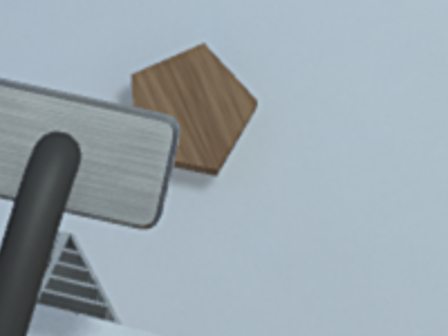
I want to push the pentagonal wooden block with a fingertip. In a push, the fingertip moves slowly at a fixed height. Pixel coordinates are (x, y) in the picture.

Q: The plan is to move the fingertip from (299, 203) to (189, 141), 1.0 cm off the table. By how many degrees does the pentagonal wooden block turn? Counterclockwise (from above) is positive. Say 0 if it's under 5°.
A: -23
